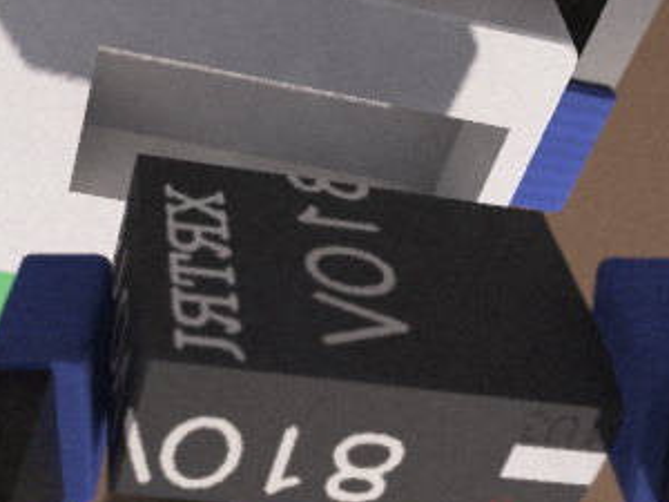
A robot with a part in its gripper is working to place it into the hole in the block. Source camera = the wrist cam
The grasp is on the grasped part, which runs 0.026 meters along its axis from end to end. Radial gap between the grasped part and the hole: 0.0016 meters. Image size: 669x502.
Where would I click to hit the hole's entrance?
(286, 160)
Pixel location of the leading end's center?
(324, 244)
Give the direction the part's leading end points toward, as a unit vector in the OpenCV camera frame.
[-0.10, -0.55, 0.83]
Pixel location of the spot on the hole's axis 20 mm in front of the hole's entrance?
(294, 297)
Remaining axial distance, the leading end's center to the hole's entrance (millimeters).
12.1 mm
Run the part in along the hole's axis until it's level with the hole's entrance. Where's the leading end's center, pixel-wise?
(316, 165)
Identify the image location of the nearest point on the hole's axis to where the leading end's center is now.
(291, 238)
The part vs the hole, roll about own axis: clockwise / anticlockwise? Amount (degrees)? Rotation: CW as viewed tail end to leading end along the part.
0°
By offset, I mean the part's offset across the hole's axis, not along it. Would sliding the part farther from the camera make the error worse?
Yes
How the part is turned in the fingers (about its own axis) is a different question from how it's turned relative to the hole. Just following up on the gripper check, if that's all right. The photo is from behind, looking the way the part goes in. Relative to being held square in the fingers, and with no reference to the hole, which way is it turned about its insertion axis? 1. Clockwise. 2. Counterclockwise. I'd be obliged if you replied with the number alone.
1
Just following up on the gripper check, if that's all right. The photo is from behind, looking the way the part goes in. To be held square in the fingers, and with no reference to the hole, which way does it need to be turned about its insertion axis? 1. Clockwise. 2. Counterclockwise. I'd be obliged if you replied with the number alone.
2
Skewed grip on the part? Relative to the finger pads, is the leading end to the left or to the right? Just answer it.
Left
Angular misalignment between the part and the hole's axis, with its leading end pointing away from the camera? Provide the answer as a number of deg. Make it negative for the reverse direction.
2
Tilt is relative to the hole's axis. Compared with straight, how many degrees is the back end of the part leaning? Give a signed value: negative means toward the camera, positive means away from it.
-2°
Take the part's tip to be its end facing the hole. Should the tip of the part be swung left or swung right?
It should be swung right.
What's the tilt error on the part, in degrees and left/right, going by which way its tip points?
5° left
